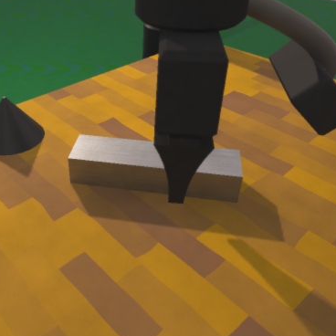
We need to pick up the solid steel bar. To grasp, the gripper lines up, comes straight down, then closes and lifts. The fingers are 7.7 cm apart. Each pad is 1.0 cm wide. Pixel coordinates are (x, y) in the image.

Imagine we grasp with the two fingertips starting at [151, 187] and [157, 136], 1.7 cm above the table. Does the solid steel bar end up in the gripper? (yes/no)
yes
